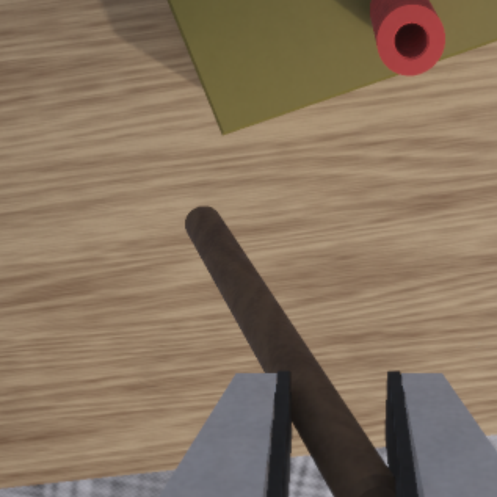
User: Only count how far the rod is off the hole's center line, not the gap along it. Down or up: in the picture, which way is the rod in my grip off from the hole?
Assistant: down
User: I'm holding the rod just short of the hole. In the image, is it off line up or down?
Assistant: down
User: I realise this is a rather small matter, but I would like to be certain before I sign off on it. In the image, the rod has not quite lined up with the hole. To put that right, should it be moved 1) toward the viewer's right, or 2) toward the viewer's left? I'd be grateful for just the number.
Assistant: 1
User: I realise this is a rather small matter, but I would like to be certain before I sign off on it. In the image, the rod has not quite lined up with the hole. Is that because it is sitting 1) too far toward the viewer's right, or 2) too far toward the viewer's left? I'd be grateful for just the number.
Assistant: 2
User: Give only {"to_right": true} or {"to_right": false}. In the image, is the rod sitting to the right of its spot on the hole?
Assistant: {"to_right": false}
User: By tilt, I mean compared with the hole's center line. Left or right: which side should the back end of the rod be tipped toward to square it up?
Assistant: Left
